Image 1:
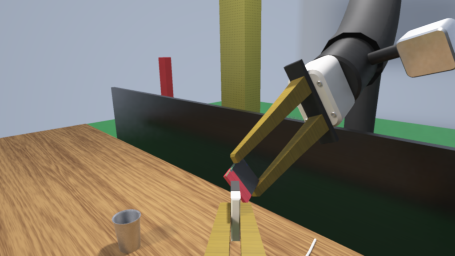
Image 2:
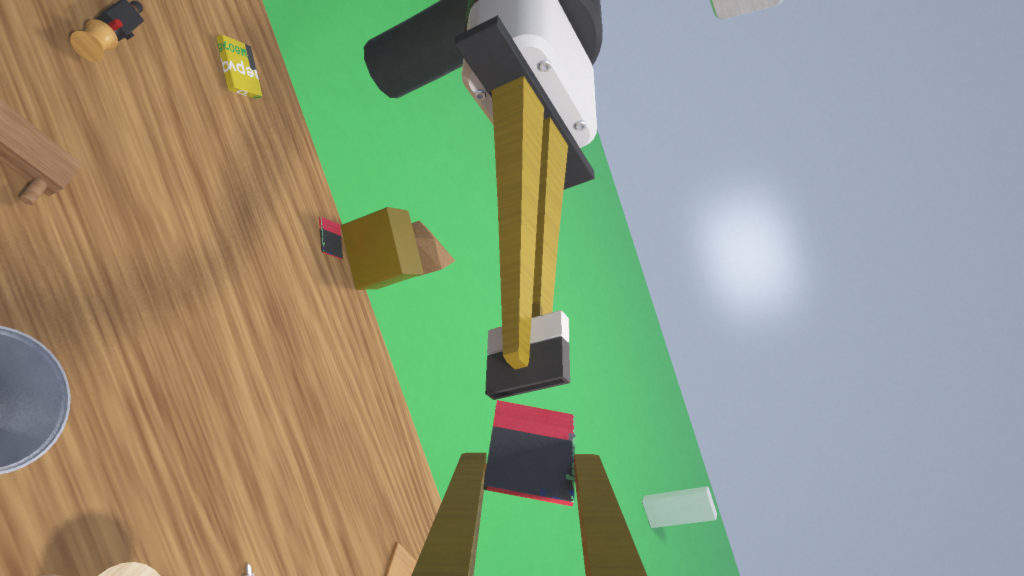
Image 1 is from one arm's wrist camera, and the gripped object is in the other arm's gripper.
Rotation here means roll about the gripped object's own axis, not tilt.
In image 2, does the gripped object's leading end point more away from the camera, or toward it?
away
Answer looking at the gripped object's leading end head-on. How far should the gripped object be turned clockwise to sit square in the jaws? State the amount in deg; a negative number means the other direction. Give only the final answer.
+10
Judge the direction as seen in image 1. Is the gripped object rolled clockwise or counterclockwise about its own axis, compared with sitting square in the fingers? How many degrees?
10° counterclockwise
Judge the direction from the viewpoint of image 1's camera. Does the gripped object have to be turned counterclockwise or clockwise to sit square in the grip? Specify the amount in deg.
10° clockwise
